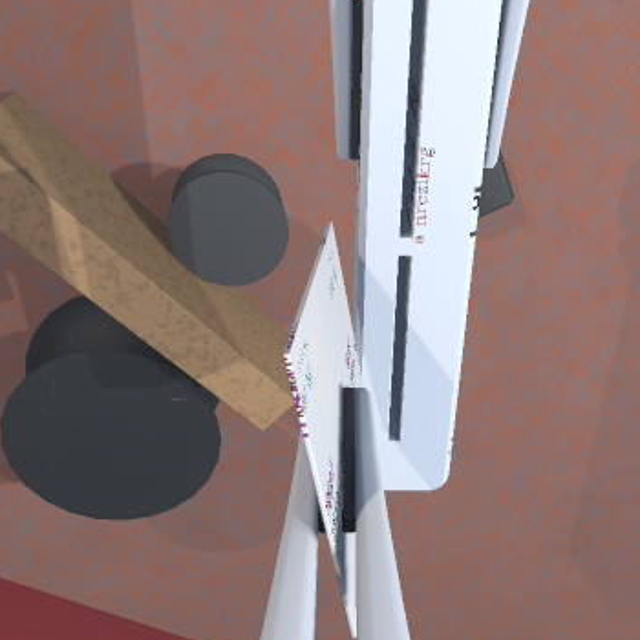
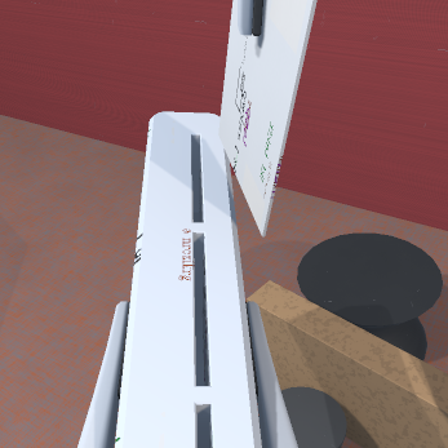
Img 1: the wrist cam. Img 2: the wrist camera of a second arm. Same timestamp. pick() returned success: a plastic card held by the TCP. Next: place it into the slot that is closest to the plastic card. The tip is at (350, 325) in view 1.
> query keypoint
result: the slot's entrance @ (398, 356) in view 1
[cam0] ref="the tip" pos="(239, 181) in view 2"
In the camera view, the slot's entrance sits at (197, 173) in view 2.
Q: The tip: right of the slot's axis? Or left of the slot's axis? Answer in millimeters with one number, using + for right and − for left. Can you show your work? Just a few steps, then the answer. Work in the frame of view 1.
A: Tip at (350, 325), slot at (398, 356)
Gap along the axis ≈ 3.2 mm
Pushed straight in, it lands at (350, 320)
Its miss has a component of 45.2 px left
Scale that way ≈ 3.72 px/mm
Offset = 45.2 / 3.72 = 12.2 mm
=> -12.2
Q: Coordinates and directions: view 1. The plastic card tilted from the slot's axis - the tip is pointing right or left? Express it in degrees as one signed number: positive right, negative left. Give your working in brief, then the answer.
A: Tip at (350, 325)
50 mm back along its center line: (338, 410)
If it were straight, that would be at (352, 427)
The difference has a component of 12.0 px left
At about 4.96 px/mm, that's 12.0 / 4.96 = 2.4 mm
Its back end leans asin(2.4 / 50) = 3° that way, so its tip points right
=> 3
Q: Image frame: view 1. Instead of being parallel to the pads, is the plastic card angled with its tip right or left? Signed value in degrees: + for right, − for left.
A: 3
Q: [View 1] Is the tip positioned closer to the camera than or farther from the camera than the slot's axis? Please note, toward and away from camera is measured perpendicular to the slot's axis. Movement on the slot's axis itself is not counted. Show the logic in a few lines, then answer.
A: View 1: tip at (350, 325), slot at (398, 356)
View 2: tip at (239, 181), slot at (197, 173)
Let g be the gap along the axis, d the offset away from view 1's camera, and s the offset to the right in view 1
s ≈ -12.2 mm
In view 1 it looks -9.5 mm out along the axis: 0.45 g + 0.89 d + 0.06 s = -9.5
In view 2 it looks -2.1 mm out along the axis: 0.87 g + 0.49 d - 0.06 s = -2.1
Solving: g = 3.2 mm, d = -11.5 mm
=> Closer
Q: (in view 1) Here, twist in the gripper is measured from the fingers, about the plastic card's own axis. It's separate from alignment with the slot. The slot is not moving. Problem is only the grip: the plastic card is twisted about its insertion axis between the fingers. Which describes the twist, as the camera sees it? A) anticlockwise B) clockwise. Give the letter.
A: A
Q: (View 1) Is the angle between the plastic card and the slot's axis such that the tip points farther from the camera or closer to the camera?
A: Farther
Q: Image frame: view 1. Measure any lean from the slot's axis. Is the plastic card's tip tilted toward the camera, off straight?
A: No.
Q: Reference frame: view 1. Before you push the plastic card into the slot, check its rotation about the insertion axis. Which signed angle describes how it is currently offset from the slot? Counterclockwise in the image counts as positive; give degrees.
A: +12°
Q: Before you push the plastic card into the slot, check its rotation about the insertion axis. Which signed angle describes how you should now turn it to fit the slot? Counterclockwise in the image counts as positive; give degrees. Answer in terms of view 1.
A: -12°
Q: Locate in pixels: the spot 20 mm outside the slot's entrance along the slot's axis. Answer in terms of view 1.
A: (403, 392)
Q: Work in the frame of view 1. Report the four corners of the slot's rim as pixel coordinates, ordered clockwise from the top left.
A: (398, 256), (410, 257), (398, 441), (388, 441)
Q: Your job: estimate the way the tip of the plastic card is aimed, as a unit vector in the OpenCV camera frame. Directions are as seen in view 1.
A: [-0.05, -0.47, 0.88]
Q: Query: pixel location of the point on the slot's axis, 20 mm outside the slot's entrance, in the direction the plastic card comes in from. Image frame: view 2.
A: (197, 114)
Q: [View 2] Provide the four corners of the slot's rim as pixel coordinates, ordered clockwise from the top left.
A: (191, 133), (200, 133), (203, 222), (193, 221)
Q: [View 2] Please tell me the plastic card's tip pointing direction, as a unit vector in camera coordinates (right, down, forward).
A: [-0.12, 0.62, 0.77]
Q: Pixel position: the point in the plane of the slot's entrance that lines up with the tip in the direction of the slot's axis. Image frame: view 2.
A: (238, 190)
